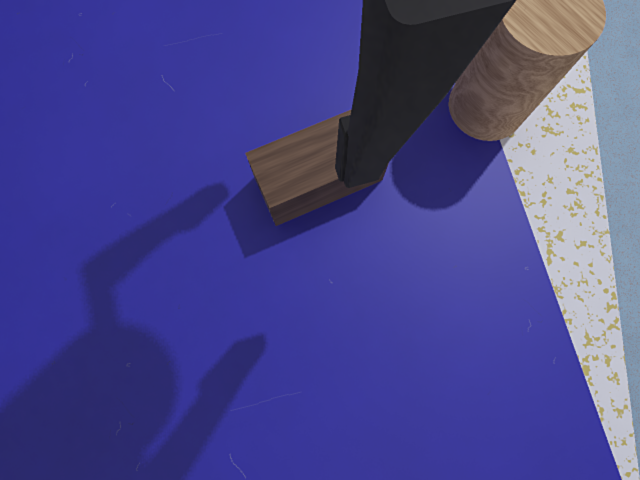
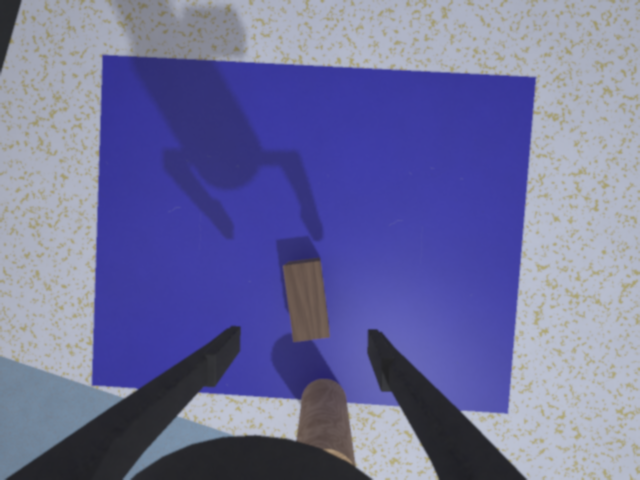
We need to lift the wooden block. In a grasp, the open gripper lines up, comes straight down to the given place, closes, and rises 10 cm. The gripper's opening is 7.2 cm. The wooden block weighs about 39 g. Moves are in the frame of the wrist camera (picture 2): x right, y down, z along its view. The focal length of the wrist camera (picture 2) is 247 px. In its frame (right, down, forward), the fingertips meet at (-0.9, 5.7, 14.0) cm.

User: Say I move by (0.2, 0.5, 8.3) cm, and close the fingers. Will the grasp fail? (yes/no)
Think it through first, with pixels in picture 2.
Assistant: Open fingertips: (272, 307) and (351, 309)
Their height above the table: 1.4 cm
Way in: clear.
The fingers overlap it by 1.8 cm from their tips.
Width at the pads: 3.2 cm
Once gripped, the pads press on it about 10° from head-on.
Weight: about 39 g
Center of mass: (307, 296), 1.1 cm horizontally from the middle of where it's gripped
The pads can hold that.
Answer: no

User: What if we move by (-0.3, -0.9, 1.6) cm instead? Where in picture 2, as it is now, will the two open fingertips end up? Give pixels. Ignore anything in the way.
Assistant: (244, 315) and (357, 317)

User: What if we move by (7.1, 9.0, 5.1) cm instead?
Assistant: (353, 428) and (445, 430)

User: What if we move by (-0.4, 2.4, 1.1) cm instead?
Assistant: (239, 370) and (356, 373)

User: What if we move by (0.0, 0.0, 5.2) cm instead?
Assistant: (262, 312) and (354, 314)
